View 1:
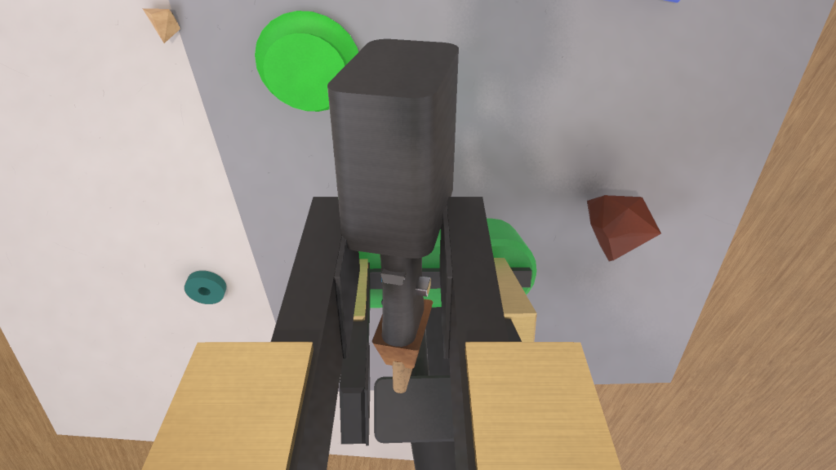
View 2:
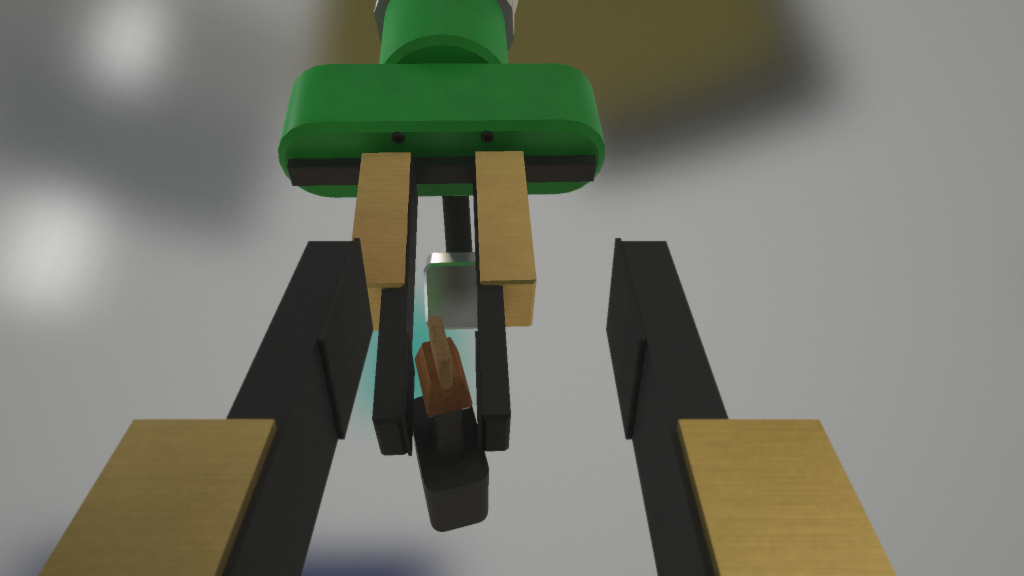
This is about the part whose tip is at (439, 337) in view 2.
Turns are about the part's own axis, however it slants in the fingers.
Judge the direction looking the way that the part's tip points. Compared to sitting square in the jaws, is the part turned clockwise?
yes
